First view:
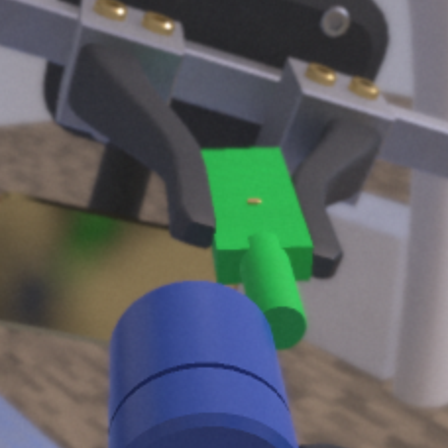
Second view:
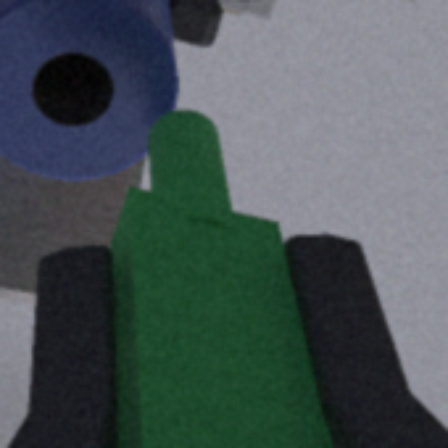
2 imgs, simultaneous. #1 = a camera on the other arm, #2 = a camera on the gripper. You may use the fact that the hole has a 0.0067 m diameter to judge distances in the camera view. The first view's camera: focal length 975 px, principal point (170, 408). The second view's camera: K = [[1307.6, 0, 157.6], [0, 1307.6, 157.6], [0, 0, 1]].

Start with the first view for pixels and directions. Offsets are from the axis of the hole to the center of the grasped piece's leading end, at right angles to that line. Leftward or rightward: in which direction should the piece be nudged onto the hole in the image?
Leftward

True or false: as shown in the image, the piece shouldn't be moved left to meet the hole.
False
